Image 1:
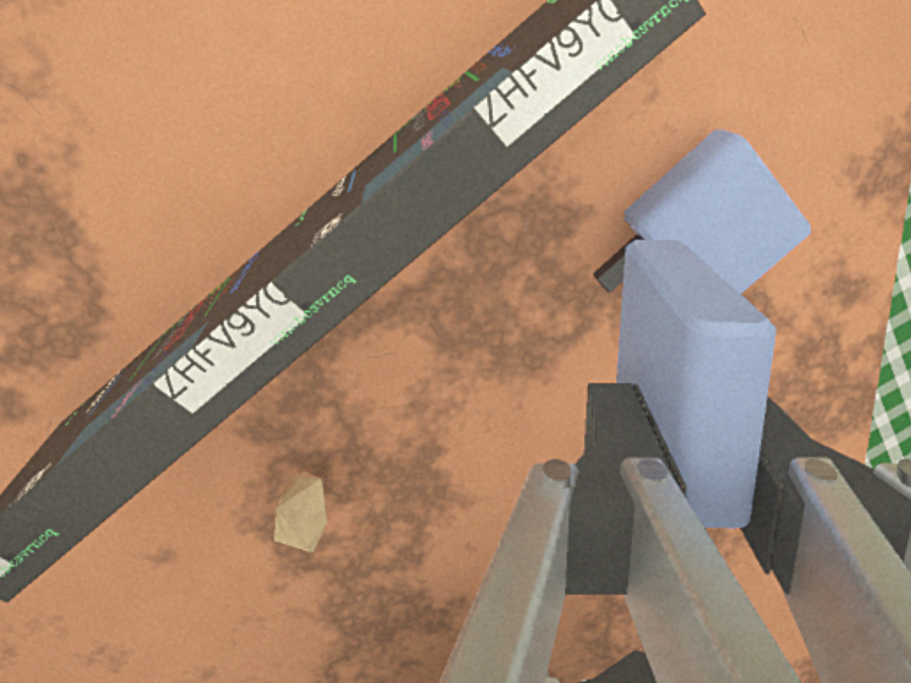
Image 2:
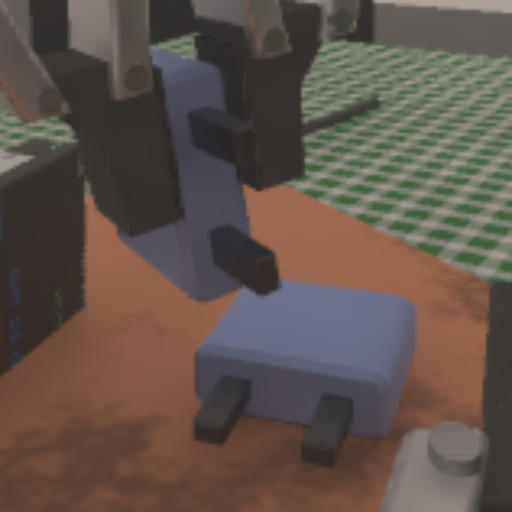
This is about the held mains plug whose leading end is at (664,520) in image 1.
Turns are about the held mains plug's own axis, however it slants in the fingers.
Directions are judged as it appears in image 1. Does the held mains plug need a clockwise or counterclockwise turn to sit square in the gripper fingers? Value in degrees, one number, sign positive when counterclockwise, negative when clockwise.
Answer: 0
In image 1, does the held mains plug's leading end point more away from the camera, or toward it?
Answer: Away
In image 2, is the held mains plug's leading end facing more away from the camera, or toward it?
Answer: Toward
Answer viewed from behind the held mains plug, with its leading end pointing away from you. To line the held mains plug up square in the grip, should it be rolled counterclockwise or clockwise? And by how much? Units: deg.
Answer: 0°
